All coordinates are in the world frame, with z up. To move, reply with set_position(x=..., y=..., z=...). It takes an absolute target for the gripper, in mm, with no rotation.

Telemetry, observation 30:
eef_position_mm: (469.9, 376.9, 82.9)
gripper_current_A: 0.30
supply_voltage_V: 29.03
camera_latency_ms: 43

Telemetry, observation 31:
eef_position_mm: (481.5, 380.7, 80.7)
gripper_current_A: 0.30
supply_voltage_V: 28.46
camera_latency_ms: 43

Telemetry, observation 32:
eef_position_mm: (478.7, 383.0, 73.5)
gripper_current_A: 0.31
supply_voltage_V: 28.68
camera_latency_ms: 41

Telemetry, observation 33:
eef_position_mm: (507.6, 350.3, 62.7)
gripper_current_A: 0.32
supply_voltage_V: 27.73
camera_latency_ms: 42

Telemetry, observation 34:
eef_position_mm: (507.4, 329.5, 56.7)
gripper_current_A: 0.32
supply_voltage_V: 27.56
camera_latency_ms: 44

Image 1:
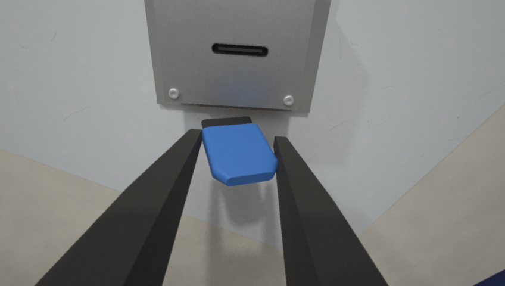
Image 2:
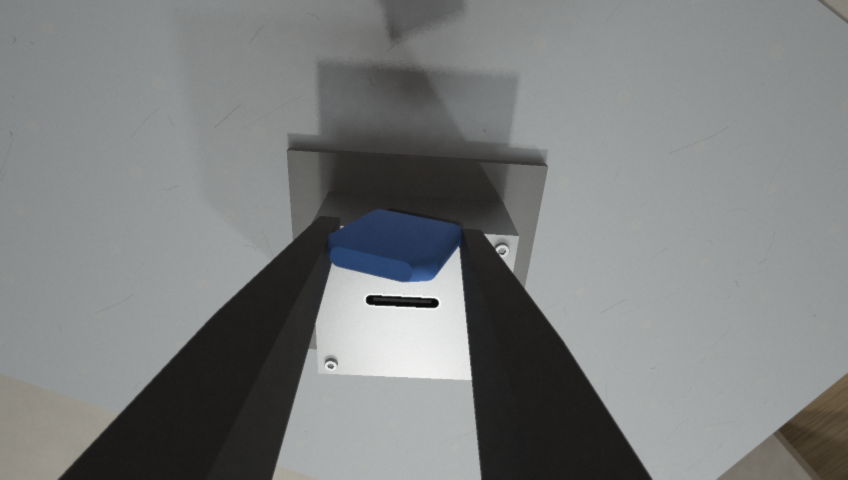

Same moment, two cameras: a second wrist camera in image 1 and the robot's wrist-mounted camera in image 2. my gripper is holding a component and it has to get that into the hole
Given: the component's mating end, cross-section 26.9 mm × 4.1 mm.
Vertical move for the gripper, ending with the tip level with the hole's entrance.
set_position(x=507.4, y=329.5, z=51.0)
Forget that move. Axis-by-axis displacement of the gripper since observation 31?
(25.9, -51.2, -24.0)
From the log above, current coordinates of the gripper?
(507.4, 329.5, 56.7)
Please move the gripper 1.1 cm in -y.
set_position(x=507.4, y=318.5, z=56.7)
